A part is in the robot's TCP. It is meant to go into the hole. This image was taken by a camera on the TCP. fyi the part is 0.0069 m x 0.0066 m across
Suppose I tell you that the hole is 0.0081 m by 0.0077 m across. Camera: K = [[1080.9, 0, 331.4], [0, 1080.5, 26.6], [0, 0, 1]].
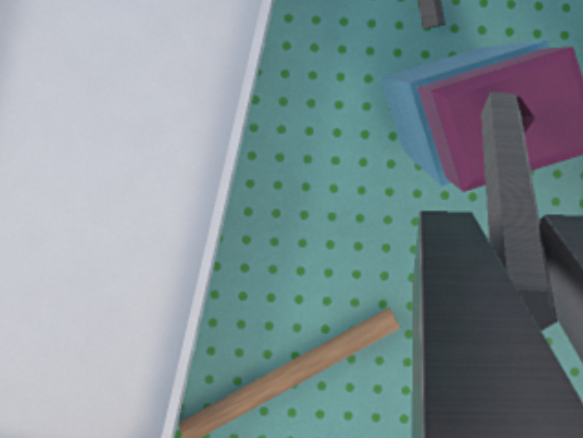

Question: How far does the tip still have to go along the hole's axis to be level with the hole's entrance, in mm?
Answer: Hard to tell from nearly end-on: about 0 to 12 mm. A look from the side would settle it.
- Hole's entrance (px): [512, 118]
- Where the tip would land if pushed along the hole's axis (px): [495, 107]

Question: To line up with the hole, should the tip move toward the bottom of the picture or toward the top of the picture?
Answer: Down

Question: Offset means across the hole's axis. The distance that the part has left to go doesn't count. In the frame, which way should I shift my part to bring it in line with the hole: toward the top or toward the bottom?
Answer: bottom

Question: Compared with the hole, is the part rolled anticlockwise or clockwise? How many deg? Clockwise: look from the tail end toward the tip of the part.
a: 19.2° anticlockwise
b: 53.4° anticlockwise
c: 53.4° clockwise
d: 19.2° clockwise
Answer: d

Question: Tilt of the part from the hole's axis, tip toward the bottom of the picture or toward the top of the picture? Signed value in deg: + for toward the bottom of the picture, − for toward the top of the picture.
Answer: -15.0

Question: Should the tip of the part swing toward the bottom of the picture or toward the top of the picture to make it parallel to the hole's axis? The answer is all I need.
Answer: Down

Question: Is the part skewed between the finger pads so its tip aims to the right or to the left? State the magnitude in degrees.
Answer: 12.1° right

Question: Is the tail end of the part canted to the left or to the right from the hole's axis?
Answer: Left

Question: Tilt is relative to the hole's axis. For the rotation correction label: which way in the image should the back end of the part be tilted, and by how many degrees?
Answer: Right, 7.6°
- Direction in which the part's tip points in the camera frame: [0.12, -0.22, 0.97]
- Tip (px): [501, 108]
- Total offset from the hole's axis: 3.6 mm
